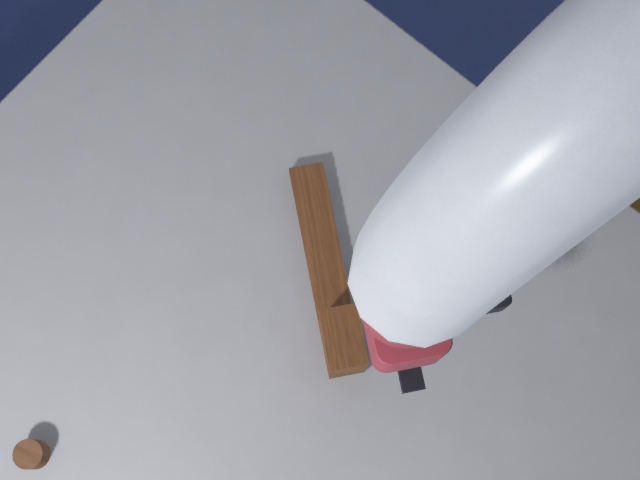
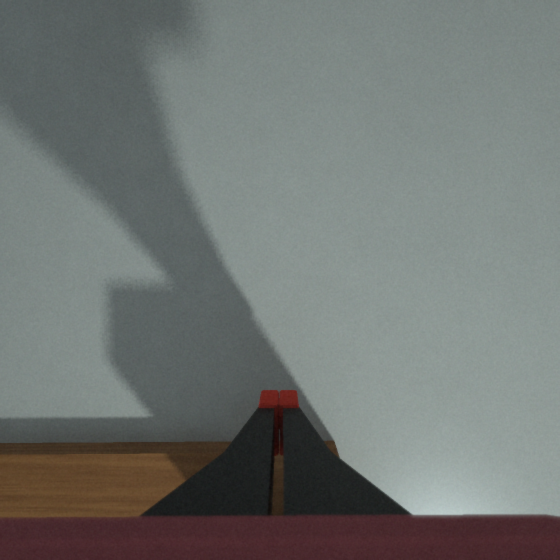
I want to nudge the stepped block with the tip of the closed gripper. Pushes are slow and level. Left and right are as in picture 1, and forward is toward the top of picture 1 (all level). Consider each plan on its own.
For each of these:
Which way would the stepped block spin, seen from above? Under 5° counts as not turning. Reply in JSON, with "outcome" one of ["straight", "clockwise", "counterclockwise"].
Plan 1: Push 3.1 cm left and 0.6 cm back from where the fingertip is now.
{"outcome": "clockwise"}
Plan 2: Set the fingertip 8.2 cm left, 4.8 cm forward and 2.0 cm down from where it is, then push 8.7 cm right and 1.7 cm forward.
{"outcome": "clockwise"}
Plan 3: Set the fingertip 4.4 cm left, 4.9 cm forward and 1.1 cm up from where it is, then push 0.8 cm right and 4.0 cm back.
{"outcome": "straight"}
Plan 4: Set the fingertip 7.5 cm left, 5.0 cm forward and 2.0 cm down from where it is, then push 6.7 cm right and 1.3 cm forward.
{"outcome": "clockwise"}
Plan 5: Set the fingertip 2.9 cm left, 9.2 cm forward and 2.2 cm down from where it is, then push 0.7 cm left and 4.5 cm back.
{"outcome": "counterclockwise"}
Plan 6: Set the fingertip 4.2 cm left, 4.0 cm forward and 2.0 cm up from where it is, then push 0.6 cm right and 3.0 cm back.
{"outcome": "straight"}
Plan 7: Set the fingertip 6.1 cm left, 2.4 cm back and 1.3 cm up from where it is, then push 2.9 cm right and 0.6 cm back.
{"outcome": "counterclockwise"}
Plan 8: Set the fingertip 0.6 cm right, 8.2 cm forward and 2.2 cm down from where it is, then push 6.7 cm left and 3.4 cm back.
{"outcome": "counterclockwise"}
